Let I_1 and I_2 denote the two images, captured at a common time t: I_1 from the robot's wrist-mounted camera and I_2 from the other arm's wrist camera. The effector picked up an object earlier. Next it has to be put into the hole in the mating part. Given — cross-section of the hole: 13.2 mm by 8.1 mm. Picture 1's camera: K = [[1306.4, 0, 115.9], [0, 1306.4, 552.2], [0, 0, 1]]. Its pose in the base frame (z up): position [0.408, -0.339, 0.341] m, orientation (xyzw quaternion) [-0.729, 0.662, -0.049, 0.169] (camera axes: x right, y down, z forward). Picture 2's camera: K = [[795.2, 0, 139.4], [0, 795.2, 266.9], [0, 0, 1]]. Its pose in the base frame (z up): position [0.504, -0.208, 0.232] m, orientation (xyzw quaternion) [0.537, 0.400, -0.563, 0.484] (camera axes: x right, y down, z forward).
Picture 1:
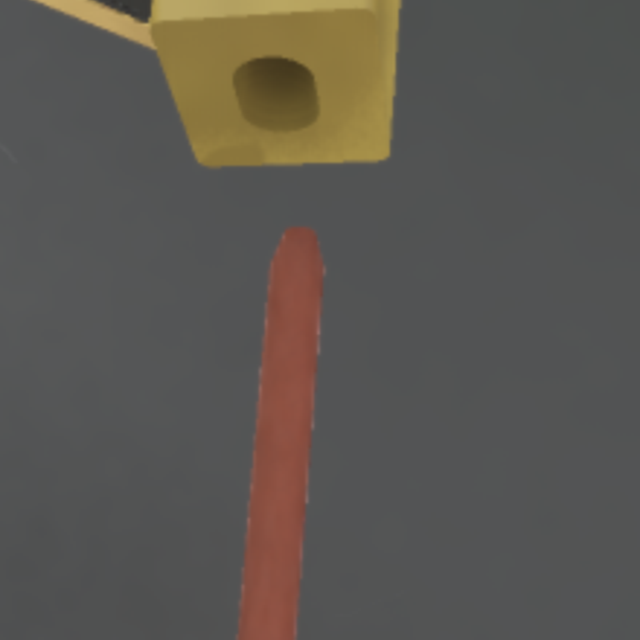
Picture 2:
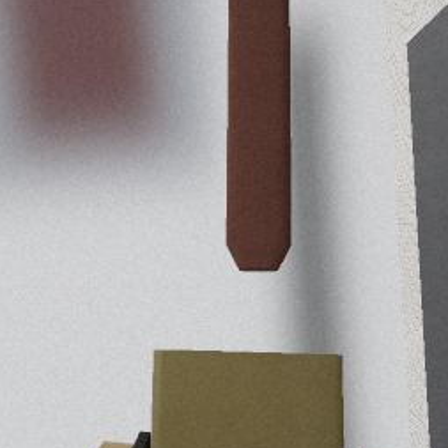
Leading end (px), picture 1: [299, 241]
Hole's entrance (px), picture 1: [276, 96]
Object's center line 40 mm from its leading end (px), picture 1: [267, 638]
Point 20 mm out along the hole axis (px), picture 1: [260, 280]
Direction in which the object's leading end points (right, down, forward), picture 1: [0.11, -0.97, 0.22]
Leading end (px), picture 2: [258, 269]
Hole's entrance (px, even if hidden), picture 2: [240, 359]
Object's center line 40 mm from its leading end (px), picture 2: [258, 36]
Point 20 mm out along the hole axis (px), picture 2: [241, 229]
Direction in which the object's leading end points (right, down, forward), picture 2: [-0.03, 0.98, -0.21]
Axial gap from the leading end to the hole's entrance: 14.4 mm
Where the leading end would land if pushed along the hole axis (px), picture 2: [258, 361]
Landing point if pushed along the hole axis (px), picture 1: [310, 111]
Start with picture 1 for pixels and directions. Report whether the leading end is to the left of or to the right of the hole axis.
Right
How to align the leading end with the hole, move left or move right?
Left
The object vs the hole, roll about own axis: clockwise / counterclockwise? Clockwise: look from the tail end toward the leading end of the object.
Clockwise
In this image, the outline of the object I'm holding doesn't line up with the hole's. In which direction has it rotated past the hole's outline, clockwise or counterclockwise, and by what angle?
Clockwise, 7.3°.
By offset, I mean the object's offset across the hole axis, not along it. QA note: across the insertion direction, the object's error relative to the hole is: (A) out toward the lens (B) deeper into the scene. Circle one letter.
B
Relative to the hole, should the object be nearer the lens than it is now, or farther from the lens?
Nearer
